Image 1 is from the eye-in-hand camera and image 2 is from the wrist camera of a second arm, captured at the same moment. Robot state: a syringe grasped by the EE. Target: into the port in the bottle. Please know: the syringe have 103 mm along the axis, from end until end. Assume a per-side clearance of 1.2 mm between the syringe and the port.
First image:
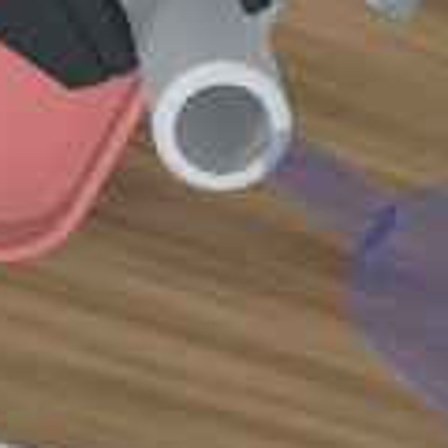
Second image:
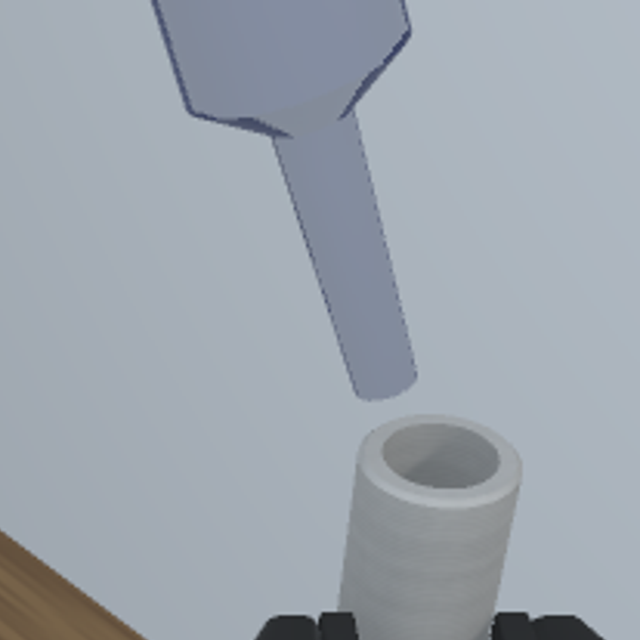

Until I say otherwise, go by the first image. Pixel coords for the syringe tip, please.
(284, 153)

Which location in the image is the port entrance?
(222, 129)

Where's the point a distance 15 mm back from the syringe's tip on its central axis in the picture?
(391, 239)

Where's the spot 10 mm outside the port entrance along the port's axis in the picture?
(238, 193)

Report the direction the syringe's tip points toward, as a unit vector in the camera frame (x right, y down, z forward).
[-0.55, -0.55, 0.63]

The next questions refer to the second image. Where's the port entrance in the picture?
(440, 455)

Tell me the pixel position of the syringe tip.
(386, 384)

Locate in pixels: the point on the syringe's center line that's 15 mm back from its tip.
(321, 154)

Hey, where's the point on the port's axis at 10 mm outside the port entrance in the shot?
(464, 312)

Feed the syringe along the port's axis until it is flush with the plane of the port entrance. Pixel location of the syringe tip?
(378, 439)

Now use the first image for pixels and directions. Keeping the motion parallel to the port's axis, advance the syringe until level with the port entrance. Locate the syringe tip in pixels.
(277, 128)

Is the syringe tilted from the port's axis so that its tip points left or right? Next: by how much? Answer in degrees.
21.3° left

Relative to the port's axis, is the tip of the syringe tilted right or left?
left

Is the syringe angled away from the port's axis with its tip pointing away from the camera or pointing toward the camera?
toward

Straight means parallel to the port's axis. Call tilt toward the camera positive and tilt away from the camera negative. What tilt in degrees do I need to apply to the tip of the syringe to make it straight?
-4.1°

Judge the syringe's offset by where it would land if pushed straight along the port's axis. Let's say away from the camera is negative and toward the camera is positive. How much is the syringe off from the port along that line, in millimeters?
-1 mm

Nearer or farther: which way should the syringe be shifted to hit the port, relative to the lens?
Nearer
